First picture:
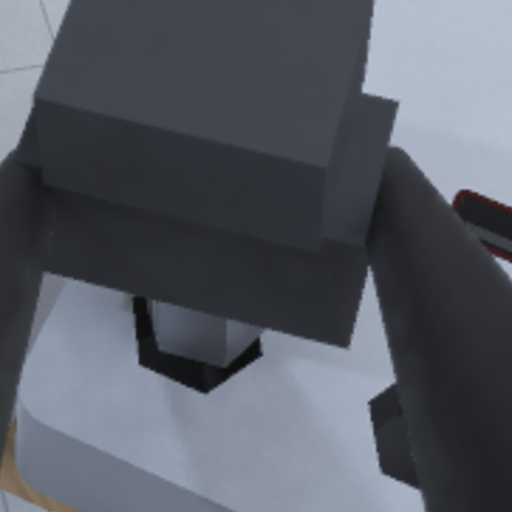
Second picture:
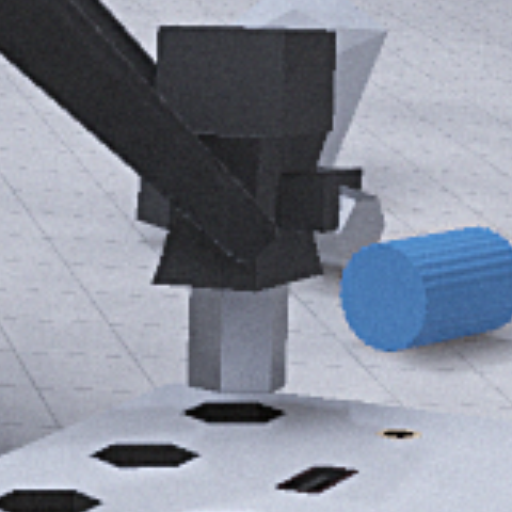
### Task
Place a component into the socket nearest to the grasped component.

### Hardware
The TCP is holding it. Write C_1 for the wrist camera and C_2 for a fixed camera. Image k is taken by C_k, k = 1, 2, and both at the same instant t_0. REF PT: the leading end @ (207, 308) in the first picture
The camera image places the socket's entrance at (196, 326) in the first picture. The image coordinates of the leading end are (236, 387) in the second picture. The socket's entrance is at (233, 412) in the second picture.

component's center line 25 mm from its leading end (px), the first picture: (207, 196)
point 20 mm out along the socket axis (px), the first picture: (215, 246)
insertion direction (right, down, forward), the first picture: [-0.10, 0.58, 0.81]
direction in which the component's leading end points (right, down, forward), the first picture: [0.00, 0.61, 0.79]
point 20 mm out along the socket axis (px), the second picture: (234, 278)
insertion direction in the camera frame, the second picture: [0.01, 0.99, 0.12]
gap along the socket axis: 4.0 mm
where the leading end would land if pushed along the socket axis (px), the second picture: (235, 414)
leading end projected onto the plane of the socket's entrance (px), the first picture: (204, 323)
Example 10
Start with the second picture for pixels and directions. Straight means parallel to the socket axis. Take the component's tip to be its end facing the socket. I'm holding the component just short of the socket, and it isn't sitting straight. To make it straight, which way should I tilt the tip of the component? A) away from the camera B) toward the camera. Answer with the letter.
A
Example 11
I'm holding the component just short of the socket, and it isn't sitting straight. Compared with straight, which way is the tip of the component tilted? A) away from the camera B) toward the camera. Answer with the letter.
B
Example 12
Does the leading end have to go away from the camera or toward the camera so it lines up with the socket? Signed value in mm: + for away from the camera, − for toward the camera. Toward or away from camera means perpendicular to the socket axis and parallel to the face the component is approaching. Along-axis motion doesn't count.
0.8
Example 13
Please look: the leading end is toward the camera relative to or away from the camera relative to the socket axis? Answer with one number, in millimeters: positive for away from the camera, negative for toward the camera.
-0.8
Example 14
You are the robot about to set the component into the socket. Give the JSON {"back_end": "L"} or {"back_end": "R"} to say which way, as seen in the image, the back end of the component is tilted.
{"back_end": "R"}
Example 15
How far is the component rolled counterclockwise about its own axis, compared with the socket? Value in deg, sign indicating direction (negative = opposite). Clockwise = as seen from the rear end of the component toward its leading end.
7.3
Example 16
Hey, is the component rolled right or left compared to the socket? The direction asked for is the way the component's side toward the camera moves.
right
